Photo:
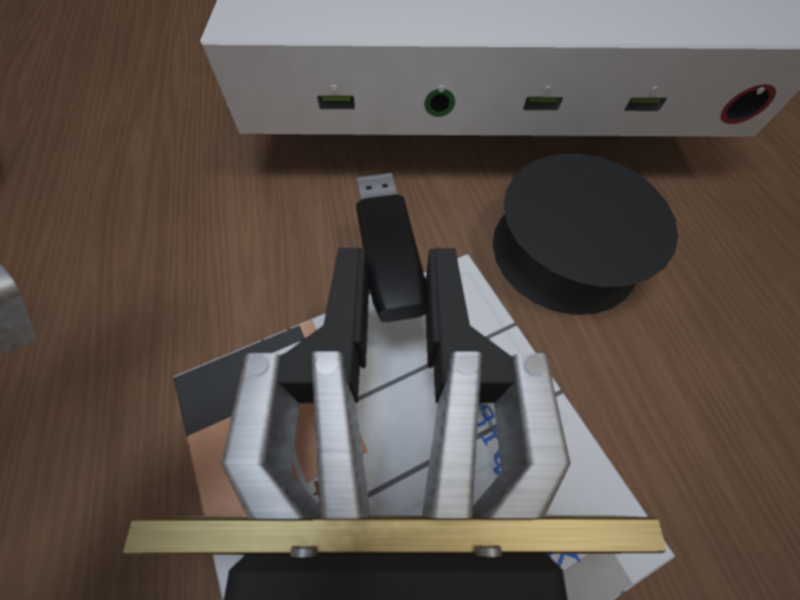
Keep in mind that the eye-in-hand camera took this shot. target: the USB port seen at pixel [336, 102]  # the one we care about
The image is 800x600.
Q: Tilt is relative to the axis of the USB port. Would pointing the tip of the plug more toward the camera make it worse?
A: No

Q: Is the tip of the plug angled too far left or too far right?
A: Too far left

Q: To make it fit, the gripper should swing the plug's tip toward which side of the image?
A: Right

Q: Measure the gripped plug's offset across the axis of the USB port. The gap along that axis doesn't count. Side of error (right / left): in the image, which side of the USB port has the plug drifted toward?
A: Right

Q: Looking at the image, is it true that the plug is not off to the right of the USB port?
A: No

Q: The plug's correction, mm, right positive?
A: -15.0 mm

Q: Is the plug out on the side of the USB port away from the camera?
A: Yes
